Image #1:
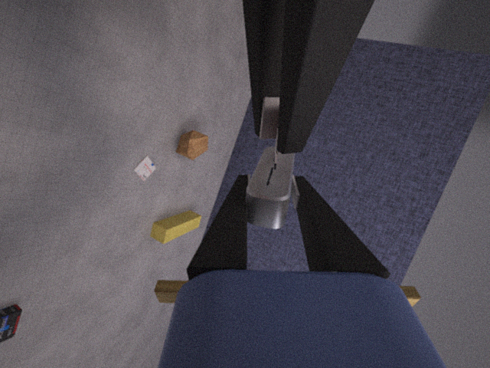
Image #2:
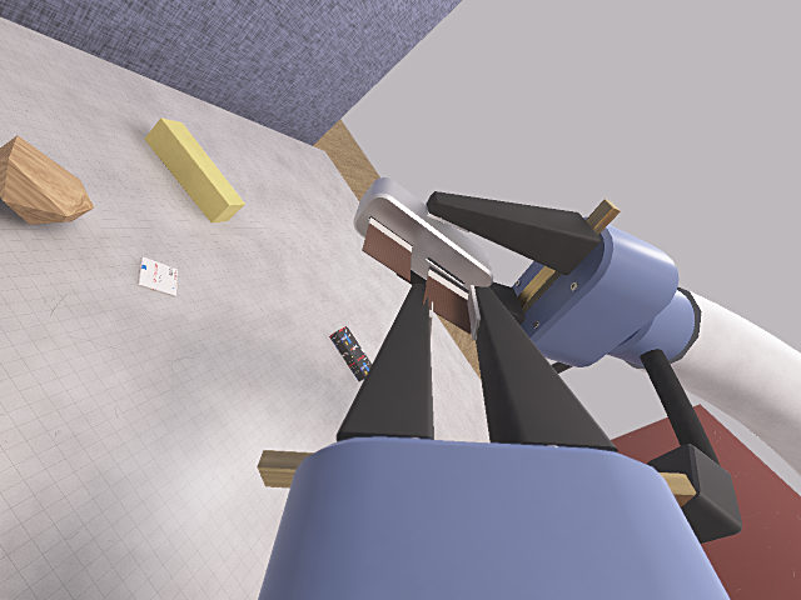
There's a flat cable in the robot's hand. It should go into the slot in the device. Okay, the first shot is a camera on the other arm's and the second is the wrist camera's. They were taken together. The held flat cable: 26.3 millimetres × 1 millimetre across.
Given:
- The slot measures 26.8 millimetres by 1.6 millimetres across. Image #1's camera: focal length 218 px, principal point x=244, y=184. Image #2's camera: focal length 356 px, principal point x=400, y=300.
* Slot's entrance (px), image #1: x=270, y=175
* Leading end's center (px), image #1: x=274, y=163
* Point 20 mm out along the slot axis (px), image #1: x=273, y=148
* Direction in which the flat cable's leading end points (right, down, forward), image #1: [-0.07, 0.92, 0.40]
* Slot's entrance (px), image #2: x=446, y=271
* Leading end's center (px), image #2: x=450, y=279
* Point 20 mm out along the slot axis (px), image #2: x=448, y=293
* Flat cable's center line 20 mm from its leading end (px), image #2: x=448, y=300
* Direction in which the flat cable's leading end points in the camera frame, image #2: [0.15, -0.55, 0.82]
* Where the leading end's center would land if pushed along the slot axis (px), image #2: x=449, y=269
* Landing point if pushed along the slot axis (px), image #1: x=273, y=176

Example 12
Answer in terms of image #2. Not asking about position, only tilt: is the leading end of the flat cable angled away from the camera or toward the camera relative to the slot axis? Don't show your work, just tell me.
Away

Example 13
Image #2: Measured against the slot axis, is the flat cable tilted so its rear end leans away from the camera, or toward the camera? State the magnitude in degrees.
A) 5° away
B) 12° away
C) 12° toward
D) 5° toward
D

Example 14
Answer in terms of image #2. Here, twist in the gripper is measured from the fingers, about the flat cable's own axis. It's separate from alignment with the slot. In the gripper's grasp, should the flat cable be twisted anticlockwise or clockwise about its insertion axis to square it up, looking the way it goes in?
Anticlockwise

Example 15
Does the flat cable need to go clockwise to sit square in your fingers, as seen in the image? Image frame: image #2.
No

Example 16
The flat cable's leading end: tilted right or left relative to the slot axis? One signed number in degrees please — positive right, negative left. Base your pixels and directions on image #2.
5

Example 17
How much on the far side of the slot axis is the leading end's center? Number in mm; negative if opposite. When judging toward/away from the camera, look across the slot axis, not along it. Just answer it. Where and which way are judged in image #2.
-1.5

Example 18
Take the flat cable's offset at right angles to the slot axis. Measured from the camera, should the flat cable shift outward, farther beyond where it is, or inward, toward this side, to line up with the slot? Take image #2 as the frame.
Outward

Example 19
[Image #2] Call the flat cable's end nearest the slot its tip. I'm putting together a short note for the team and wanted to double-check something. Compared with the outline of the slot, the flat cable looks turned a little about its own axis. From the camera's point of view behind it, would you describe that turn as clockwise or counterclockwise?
Counterclockwise

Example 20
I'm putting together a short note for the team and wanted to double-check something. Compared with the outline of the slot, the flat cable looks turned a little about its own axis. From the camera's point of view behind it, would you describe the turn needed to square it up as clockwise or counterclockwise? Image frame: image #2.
Clockwise

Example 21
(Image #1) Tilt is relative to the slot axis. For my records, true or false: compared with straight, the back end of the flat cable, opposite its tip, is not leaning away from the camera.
False
